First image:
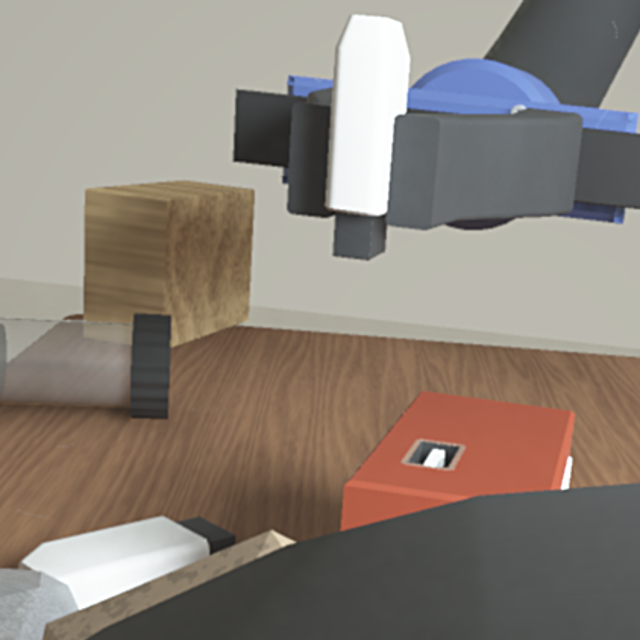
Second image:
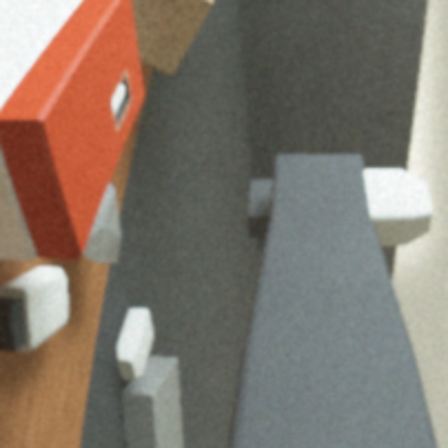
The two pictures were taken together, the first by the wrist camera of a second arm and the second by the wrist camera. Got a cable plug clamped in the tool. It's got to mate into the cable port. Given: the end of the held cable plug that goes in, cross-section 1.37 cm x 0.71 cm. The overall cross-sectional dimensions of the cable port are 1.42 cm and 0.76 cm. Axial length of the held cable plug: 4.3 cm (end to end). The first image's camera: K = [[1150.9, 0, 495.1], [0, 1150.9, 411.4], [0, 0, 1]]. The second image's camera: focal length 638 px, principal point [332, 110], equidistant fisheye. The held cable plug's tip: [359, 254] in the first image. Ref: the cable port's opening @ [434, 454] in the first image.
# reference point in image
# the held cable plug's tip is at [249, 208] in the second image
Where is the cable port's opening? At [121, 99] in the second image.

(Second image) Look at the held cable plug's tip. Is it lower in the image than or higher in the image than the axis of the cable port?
Lower
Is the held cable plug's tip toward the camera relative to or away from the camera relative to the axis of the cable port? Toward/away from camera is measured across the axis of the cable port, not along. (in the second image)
Toward
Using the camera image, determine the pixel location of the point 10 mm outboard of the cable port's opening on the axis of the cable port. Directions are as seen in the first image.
[439, 402]
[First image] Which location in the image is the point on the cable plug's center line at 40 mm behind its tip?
[374, 37]
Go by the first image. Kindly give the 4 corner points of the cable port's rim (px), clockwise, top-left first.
[421, 441], [460, 446], [448, 468], [406, 462]
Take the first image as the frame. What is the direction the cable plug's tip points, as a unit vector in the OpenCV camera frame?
[-0.10, 0.96, 0.27]
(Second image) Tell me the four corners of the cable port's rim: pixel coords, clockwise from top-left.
[126, 72], [130, 97], [117, 127], [112, 101]
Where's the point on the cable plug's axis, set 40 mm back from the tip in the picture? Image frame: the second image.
[414, 206]
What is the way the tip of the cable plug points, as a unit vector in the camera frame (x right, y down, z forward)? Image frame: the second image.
[-1.00, 0.00, -0.04]
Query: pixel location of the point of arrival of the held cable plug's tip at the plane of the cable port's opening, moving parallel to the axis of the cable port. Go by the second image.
[120, 206]
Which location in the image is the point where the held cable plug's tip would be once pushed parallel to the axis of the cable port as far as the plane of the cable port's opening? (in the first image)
[347, 416]
